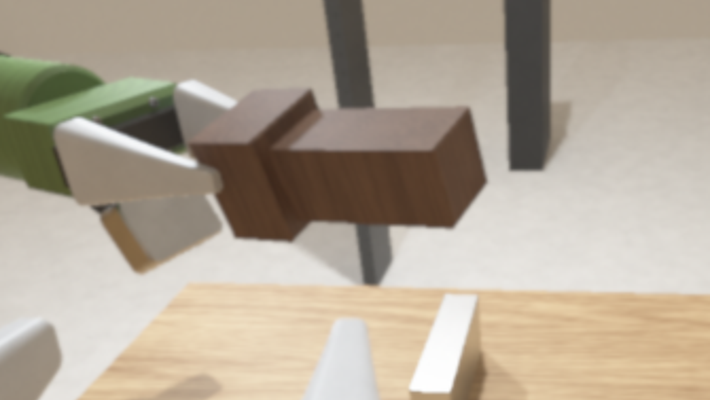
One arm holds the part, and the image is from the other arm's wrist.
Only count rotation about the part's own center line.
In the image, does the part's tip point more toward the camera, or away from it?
toward

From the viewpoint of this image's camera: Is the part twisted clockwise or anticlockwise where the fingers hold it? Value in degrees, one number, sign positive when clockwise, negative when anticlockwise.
-12
